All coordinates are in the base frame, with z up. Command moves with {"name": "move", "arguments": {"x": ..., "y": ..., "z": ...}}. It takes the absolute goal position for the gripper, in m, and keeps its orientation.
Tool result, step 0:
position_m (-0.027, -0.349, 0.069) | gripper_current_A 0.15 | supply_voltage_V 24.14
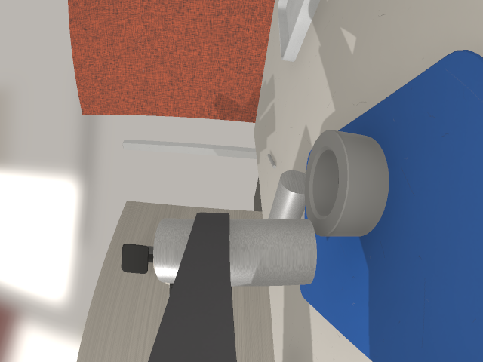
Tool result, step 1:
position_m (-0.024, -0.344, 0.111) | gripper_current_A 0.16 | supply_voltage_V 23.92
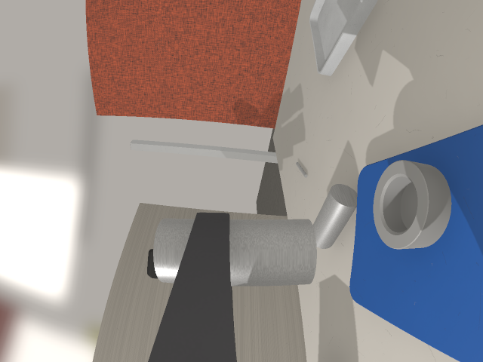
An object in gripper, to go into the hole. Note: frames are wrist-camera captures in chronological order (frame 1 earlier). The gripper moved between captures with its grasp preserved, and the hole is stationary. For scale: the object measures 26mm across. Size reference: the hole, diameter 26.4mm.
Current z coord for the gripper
0.111

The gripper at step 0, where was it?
(-0.027, -0.349, 0.069)

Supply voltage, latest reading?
23.92 V

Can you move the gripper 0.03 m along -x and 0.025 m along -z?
{"name": "move", "arguments": {"x": -0.054, "y": -0.344, "z": 0.086}}
